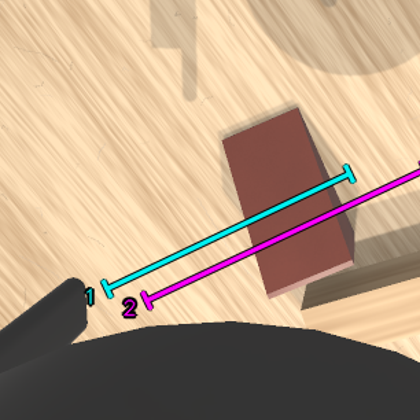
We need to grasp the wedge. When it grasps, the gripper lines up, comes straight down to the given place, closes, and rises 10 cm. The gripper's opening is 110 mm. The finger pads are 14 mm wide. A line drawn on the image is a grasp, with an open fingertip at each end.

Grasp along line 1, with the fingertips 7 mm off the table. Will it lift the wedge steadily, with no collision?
Yes.
